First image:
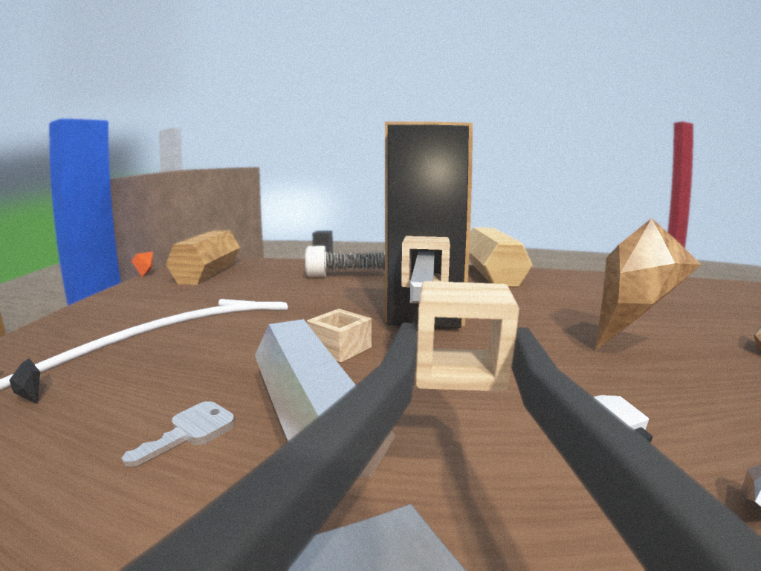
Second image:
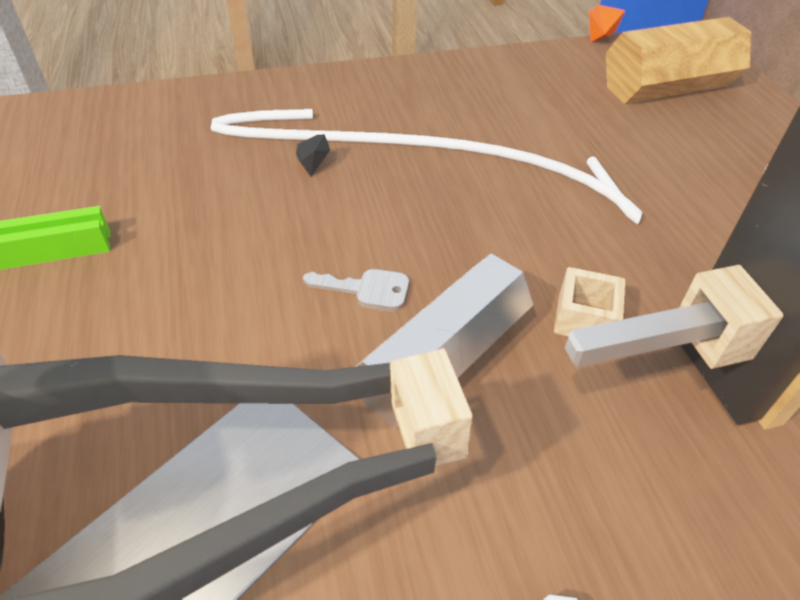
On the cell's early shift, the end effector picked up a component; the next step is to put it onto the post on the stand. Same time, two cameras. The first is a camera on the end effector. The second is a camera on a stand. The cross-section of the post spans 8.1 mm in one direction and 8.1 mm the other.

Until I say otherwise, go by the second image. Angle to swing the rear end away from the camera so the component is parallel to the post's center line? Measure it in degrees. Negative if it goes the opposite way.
-1
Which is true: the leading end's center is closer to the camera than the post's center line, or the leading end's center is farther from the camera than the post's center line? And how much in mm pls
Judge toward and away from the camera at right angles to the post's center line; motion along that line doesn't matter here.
Closer, 11 mm
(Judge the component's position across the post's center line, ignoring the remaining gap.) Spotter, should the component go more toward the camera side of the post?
No
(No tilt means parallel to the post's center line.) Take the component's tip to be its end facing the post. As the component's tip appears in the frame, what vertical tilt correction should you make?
Tip tilted down
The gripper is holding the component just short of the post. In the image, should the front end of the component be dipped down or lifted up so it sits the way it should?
down
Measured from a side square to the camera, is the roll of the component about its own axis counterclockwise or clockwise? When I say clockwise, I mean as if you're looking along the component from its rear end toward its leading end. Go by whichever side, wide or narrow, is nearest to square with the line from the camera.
Counterclockwise
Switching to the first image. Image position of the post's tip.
(421, 294)
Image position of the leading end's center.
(462, 323)
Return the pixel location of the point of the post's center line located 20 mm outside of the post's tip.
(418, 312)
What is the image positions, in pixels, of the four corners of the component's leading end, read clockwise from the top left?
(421, 280), (508, 283), (499, 361), (418, 358)
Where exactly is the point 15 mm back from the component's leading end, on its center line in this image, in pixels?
(466, 348)
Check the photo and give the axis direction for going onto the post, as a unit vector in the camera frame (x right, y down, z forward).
[0.14, -0.27, 0.95]
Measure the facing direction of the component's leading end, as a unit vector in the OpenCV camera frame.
[0.13, -0.31, 0.94]
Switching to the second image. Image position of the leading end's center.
(455, 403)
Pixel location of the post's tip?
(570, 349)
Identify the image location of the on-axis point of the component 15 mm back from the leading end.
(402, 416)
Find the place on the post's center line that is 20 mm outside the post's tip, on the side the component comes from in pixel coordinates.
(508, 362)
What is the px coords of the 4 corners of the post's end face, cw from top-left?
(568, 336), (576, 351), (572, 362), (564, 348)
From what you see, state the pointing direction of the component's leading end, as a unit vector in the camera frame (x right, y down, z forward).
[0.96, -0.21, 0.17]
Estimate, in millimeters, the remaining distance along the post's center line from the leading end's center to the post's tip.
41 mm
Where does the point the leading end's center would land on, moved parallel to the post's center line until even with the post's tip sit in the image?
(594, 372)
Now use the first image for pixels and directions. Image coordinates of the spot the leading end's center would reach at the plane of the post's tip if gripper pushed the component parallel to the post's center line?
(456, 281)
